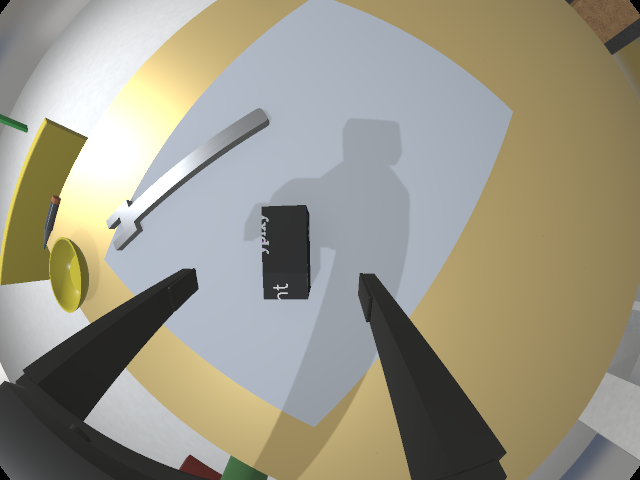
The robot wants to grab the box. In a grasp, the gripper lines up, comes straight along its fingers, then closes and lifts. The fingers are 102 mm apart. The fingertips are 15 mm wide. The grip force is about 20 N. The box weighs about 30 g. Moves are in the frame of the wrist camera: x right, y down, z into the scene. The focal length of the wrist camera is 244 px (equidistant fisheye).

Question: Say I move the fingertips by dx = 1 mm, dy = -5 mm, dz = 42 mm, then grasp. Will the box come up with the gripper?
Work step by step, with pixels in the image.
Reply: Open fingertips: [222, 265] and [351, 268]
Their height above the table: 46 mm
Way in: clear.
The fingers overlap it by 6 mm from their tips.
Width at the pads: 34 mm
Once gripped, the pads press on it head-on.
Weight: about 30 g
Center of mass: [288, 251]
The pads can hold that.
Answer: Yes.
